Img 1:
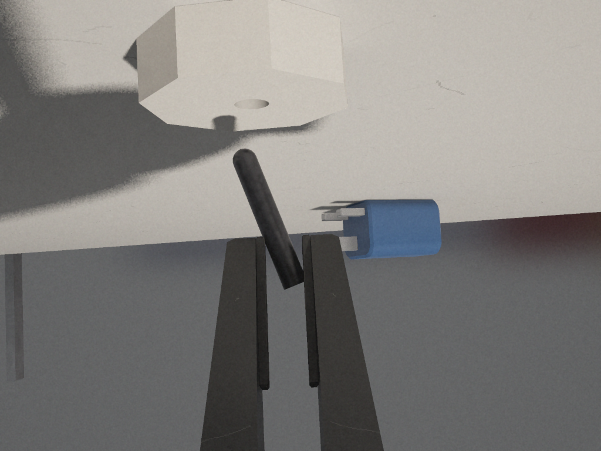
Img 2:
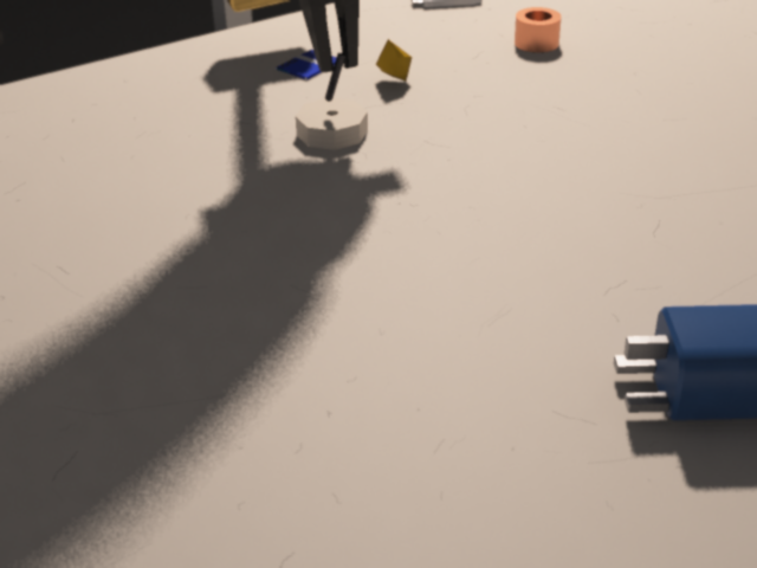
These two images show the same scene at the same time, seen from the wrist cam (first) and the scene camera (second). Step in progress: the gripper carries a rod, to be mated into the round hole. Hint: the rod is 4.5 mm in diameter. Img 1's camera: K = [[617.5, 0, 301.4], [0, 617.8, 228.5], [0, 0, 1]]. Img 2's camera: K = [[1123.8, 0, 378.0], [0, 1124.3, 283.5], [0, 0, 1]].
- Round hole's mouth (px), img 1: (251, 104)
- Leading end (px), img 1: (240, 149)
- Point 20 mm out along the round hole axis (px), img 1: (257, 213)
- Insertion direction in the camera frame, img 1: [-0.06, -0.99, 0.08]
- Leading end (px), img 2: (327, 101)
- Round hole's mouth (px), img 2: (332, 113)
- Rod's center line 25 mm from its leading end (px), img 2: (340, 56)
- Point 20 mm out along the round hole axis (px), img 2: (330, 78)
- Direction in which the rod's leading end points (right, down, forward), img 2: [-0.29, 0.84, 0.46]
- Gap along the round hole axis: 8.0 mm
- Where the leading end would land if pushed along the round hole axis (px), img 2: (328, 114)
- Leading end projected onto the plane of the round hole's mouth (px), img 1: (238, 106)
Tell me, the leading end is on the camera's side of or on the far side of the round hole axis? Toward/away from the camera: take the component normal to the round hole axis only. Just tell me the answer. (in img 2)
Camera's side
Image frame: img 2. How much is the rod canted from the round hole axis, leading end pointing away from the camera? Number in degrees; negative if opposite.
-5.9
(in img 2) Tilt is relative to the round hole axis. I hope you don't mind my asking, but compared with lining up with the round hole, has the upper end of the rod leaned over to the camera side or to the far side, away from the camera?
Far side
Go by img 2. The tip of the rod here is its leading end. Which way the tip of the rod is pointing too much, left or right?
It points too much to the left.
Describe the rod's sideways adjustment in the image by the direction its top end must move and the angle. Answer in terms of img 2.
Left, 18.1°
